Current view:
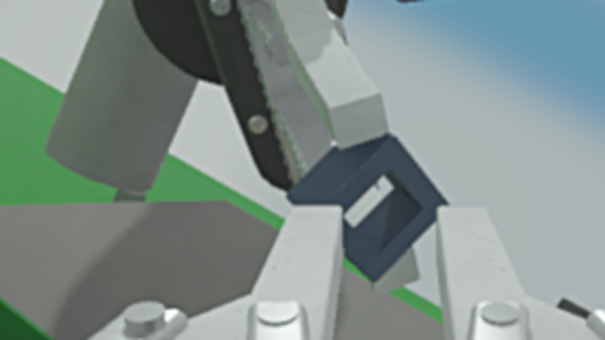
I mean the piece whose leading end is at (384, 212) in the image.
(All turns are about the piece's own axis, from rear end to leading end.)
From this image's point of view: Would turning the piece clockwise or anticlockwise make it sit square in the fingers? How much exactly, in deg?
23° clockwise
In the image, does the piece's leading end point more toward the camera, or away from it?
toward
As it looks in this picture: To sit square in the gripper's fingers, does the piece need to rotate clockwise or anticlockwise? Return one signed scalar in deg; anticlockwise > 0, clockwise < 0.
-23
